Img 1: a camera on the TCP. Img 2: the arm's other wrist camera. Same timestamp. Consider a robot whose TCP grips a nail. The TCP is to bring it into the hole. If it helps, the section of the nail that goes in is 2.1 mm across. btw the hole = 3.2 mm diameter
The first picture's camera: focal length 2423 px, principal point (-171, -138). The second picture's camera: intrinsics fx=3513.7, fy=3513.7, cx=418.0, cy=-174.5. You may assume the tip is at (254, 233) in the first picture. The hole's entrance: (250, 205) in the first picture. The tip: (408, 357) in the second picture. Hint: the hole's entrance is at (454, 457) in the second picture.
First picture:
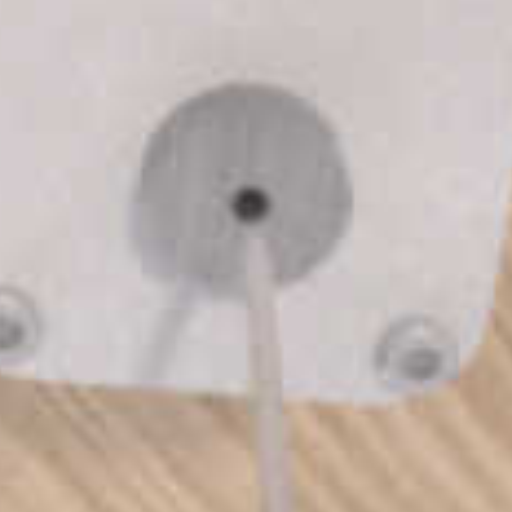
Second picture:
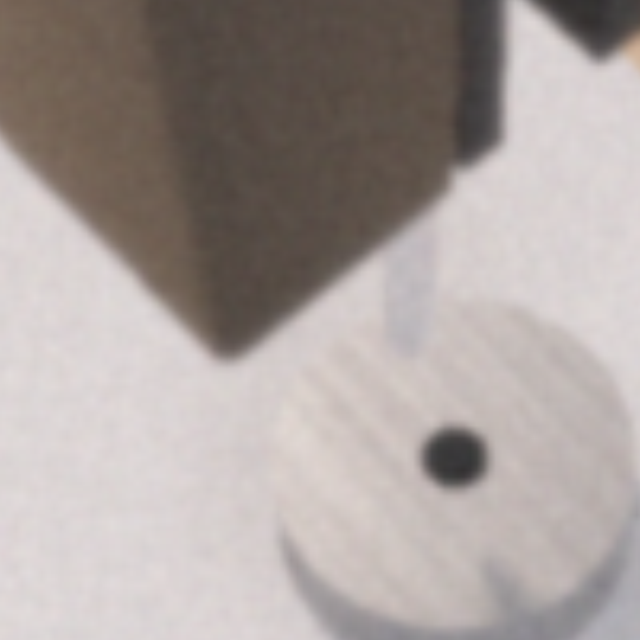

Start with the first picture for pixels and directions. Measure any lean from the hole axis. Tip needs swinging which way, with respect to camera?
Away from the camera.

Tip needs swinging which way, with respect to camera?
Away from the camera.

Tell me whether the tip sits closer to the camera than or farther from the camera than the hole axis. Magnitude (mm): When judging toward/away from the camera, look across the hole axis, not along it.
2.0 mm closer

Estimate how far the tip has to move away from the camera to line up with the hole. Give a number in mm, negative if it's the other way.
2.0

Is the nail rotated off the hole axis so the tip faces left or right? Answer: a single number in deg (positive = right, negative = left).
6

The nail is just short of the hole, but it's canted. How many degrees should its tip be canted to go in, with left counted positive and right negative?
+6°
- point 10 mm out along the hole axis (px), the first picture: (268, 270)
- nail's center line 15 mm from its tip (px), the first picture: (264, 361)
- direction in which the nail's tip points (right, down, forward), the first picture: [0.10, -0.47, 0.88]
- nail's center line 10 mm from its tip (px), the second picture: (410, 269)
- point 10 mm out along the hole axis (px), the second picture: (452, 347)
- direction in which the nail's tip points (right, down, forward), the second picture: [-0.01, 0.48, 0.87]
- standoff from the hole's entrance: 7.7 mm
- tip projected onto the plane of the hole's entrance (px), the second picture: (412, 442)
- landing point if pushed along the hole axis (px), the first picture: (240, 184)
